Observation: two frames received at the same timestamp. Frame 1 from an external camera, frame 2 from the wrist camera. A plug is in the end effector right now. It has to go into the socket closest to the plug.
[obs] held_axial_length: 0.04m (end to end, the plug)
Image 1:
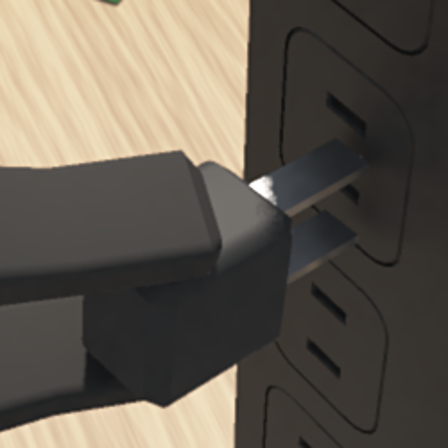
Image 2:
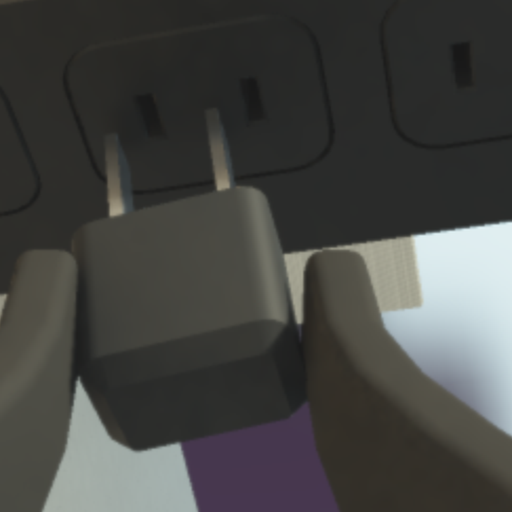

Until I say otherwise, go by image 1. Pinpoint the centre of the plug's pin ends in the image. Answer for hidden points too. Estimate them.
(348, 190)
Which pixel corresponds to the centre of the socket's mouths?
(342, 149)
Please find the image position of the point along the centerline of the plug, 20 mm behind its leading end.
(235, 254)
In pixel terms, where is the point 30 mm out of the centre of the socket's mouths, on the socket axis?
(159, 254)
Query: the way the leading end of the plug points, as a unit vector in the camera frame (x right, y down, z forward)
[0.78, -0.40, 0.49]
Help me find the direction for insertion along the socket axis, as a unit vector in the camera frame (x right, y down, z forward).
[0.81, -0.44, 0.39]
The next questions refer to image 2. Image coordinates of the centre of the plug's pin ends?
(166, 137)
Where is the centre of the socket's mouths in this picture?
(201, 109)
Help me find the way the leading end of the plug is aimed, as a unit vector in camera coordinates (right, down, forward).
[-0.10, -0.72, 0.69]
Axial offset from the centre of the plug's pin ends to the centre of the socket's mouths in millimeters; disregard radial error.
0.9 mm
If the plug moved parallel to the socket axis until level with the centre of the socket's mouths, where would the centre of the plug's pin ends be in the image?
(166, 132)
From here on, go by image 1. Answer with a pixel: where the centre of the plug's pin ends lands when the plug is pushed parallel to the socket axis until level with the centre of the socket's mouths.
(353, 186)
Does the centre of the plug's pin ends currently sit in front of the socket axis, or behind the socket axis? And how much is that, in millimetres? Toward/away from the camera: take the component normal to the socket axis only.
2.6 mm behind
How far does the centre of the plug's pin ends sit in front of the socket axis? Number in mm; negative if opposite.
-2.6
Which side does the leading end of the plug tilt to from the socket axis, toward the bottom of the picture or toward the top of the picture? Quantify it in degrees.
0 degrees
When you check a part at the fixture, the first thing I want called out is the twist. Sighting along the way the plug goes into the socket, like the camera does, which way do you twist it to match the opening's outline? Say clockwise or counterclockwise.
clockwise
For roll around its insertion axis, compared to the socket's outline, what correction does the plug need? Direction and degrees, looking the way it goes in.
Clockwise 2°
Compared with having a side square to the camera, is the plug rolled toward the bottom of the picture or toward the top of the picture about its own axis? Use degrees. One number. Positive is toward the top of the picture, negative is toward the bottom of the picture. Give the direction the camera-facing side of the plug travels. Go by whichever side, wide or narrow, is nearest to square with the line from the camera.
36
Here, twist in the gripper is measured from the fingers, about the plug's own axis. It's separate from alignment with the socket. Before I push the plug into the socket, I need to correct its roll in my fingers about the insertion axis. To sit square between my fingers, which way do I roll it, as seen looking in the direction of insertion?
Clockwise
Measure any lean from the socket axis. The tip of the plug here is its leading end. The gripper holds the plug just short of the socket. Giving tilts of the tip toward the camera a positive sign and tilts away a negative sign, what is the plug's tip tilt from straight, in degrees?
-6°
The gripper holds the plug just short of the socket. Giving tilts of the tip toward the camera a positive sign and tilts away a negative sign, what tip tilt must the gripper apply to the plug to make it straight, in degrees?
+6°
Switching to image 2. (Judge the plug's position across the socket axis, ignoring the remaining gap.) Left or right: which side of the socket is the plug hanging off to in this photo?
left
